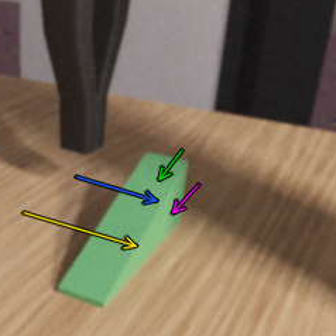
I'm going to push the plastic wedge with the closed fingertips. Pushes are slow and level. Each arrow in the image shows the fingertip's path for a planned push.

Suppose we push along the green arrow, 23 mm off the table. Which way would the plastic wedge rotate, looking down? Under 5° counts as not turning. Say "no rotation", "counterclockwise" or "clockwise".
no rotation

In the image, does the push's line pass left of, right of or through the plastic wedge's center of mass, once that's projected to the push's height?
Through it

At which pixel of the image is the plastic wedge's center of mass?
(137, 220)

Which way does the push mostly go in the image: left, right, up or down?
down

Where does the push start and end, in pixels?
From (182, 150) to (159, 179)
